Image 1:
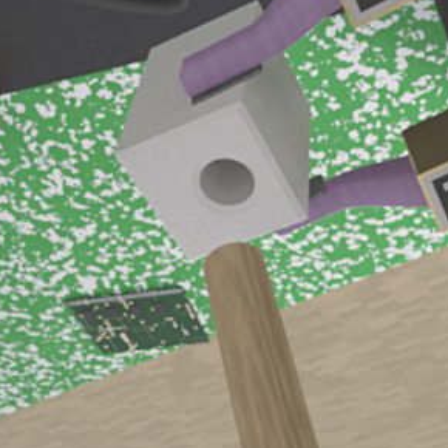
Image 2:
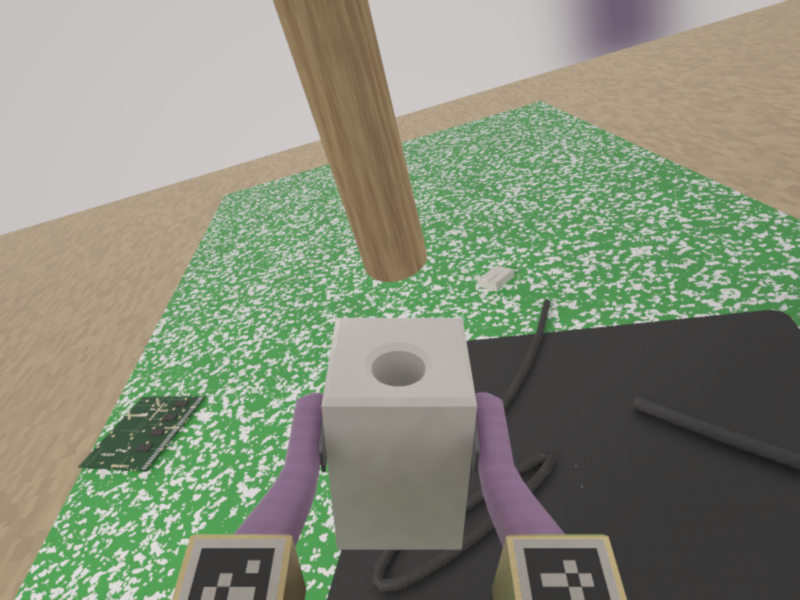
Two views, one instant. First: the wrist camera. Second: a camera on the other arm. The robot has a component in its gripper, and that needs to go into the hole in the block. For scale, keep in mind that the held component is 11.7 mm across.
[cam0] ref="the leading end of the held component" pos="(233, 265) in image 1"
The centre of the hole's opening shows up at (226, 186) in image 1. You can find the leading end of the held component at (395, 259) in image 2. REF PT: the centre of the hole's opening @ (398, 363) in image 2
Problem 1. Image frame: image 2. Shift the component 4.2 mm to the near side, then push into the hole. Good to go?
No. That move goes the wrong way. Swing the component's rear end 12 degrees right and 10 degrees to the far side, pivoting on its tip. Move the component 4.2 mm to the far side. Then slide it straight in.
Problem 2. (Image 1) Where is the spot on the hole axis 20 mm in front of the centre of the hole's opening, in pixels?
(217, 243)
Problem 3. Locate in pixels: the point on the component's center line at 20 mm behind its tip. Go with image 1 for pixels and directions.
(254, 346)
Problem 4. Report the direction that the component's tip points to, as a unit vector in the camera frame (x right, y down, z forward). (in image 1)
[-0.23, -0.75, 0.62]
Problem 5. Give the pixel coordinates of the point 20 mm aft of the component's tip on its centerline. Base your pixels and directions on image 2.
(368, 165)
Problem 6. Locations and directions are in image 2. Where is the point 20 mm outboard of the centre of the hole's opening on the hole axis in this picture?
(398, 285)
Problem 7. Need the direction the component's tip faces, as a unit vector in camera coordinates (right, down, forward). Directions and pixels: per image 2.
[0.21, 0.70, 0.68]
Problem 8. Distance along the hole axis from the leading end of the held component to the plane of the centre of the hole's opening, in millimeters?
28.2 mm
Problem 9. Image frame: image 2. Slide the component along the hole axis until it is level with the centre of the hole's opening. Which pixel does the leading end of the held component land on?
(396, 376)
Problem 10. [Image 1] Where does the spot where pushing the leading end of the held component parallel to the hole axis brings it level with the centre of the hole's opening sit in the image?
(245, 181)
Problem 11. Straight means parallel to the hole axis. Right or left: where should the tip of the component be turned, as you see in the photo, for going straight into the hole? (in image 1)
right
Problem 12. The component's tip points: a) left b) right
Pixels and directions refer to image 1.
a
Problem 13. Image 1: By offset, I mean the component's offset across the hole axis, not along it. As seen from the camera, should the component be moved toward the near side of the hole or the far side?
far
